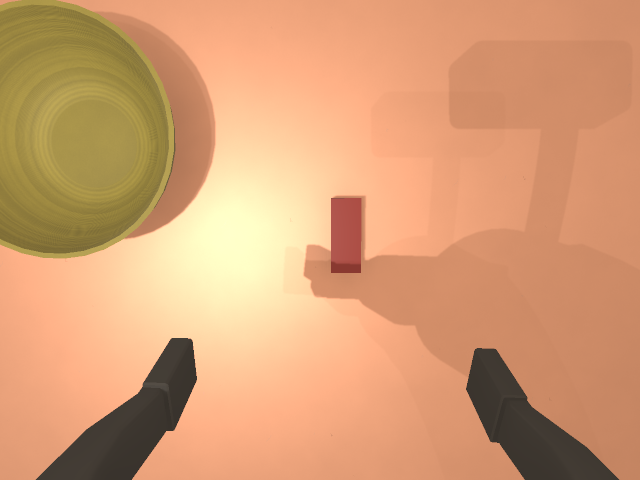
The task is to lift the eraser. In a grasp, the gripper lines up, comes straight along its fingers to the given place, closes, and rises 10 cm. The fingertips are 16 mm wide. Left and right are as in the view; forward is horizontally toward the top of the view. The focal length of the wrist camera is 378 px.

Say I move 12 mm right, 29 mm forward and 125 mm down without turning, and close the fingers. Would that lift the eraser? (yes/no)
yes

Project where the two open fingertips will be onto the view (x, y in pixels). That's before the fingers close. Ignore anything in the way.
[273, 240] and [418, 244]
